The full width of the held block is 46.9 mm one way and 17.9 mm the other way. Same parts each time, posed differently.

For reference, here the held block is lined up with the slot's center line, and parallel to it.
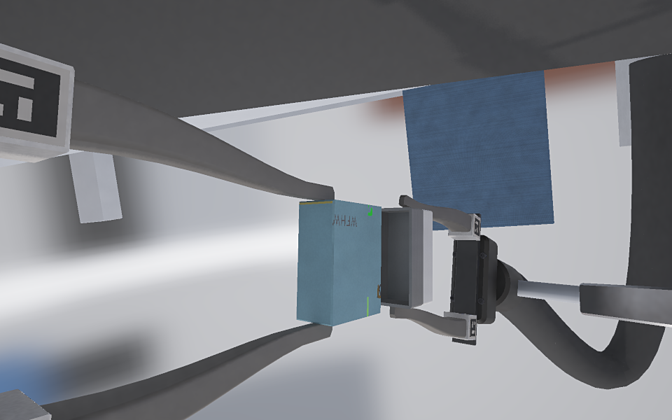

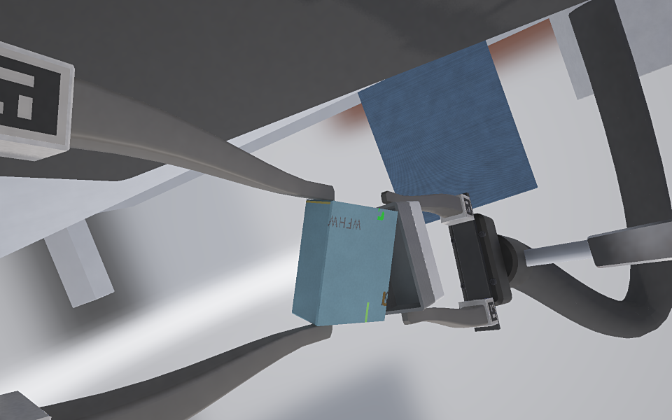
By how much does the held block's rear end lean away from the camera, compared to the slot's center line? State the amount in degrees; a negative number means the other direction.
14
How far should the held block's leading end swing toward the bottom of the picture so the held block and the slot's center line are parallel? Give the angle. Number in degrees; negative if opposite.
-14
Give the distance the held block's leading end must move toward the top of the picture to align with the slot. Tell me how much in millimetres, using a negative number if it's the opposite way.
-0.2
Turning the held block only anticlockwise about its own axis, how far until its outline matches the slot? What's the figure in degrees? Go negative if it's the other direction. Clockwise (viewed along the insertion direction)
19

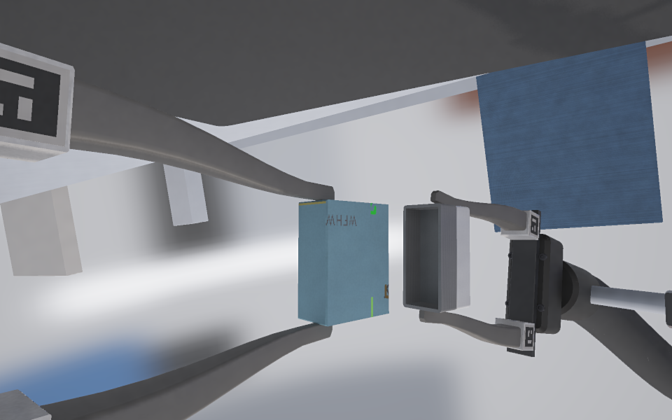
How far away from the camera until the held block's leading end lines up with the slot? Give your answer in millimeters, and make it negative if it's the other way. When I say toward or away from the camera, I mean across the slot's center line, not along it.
-7.0
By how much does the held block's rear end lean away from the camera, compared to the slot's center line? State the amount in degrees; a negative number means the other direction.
0
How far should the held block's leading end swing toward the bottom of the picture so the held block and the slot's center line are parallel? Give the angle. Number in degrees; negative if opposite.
1
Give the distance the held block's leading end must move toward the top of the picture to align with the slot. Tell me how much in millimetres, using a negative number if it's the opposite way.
-0.3
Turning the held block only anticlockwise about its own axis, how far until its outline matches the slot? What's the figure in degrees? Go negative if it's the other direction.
0

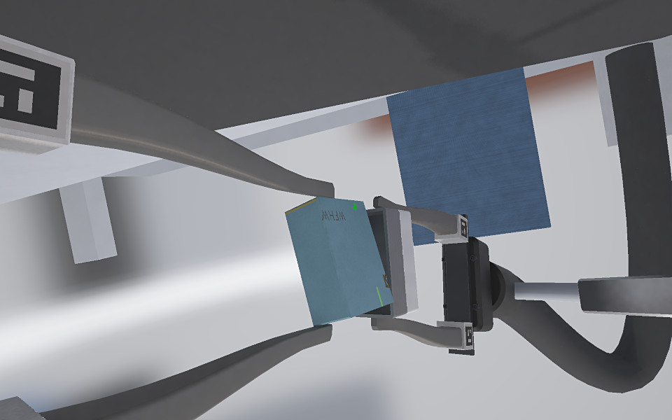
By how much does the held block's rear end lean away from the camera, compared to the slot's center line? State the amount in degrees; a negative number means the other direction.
-2
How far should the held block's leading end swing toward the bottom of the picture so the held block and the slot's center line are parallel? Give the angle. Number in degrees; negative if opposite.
2
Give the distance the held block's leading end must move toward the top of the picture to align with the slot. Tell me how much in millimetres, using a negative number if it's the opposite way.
-3.5
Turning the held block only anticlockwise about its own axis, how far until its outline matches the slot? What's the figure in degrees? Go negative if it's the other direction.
-13

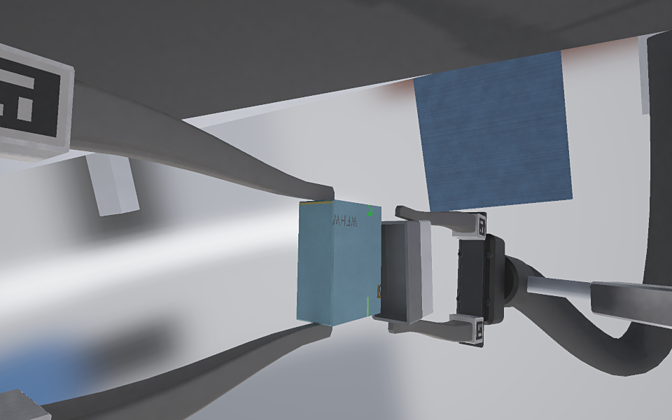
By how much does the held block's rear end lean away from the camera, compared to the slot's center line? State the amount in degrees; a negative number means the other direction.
-3
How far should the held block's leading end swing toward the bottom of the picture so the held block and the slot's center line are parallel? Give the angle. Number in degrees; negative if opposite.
-3
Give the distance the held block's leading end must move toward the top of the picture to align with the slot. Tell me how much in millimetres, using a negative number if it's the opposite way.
-8.4
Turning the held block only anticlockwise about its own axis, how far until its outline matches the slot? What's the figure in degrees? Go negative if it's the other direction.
0

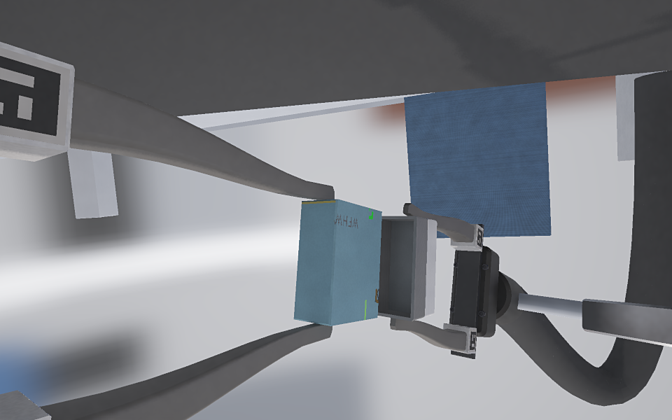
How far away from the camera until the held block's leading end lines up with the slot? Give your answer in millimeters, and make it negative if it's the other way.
-4.4
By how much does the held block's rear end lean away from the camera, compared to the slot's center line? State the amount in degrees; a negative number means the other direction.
-1
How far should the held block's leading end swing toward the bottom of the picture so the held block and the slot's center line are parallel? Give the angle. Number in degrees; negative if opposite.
-2
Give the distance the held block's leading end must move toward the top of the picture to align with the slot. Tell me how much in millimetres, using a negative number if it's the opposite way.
-2.2
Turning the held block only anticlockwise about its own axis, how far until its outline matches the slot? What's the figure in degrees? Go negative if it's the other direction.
-1

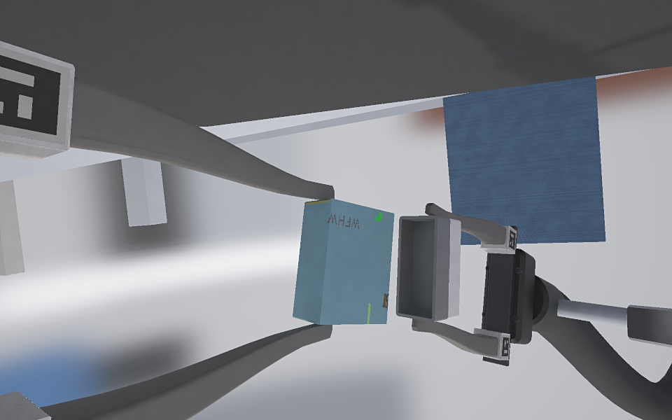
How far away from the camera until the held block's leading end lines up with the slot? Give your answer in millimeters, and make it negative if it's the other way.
-3.4
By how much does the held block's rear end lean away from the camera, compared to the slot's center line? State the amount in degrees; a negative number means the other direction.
9
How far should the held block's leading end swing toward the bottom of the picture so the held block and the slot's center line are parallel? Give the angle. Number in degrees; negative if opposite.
-4
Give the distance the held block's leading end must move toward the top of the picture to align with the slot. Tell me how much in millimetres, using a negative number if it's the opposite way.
-0.1
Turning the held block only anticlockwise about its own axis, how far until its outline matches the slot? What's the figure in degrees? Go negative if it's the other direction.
-1

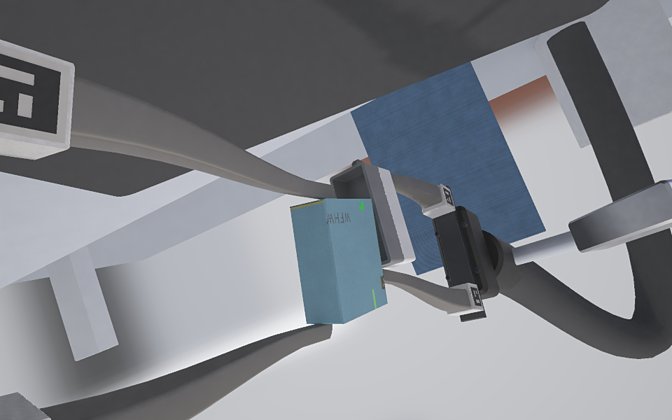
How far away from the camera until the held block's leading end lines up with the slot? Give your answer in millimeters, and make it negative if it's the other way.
6.7
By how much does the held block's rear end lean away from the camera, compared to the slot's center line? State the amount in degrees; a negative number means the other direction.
-2
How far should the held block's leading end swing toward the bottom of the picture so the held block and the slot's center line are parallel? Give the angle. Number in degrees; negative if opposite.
5
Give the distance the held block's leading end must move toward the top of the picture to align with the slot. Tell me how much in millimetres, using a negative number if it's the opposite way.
16.5
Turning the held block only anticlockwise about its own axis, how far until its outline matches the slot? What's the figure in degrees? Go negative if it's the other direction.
11
